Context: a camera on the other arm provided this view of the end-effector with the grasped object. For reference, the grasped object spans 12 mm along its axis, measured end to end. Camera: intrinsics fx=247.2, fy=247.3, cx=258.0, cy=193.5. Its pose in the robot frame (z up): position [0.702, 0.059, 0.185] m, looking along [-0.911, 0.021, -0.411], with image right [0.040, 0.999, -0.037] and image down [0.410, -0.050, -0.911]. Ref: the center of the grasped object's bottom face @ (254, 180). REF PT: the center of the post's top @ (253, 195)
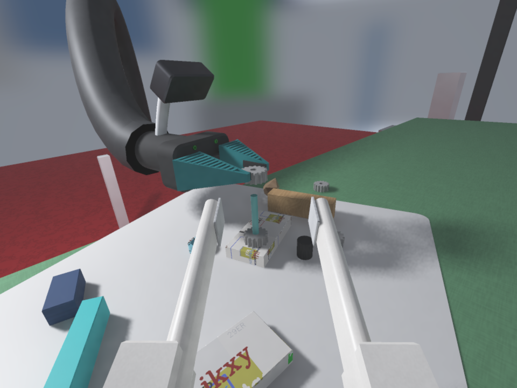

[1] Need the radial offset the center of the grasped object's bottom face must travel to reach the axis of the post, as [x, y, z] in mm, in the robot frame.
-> [1.9, -1.2, 0.0]
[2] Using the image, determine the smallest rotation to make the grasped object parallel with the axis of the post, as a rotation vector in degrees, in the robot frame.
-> [0, 2, 0]
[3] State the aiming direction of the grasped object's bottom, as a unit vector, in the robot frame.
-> [0.03, 0.00, -1.00]
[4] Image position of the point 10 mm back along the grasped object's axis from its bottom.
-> (253, 171)
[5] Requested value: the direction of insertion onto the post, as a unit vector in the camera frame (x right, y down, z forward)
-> [0.04, 0.91, 0.41]
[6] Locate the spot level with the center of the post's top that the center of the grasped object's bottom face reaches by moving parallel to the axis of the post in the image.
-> (254, 194)
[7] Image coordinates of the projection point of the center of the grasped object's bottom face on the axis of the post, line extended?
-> (253, 181)
